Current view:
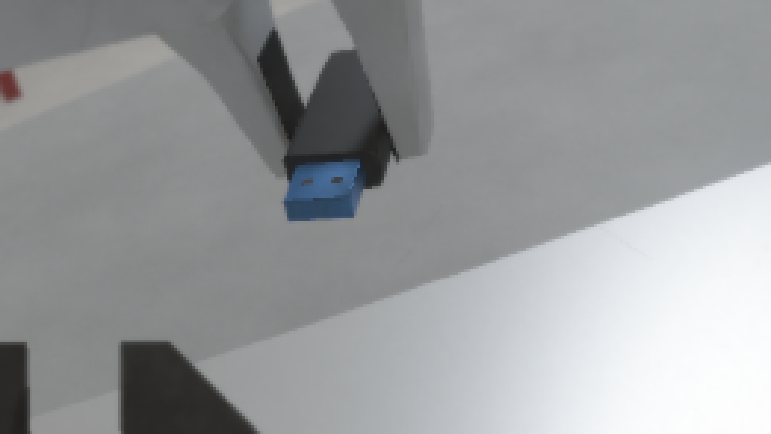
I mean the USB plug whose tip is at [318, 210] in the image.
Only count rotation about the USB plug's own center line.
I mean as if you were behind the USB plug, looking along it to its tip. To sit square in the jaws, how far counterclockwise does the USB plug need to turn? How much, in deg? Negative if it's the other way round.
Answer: -4.9
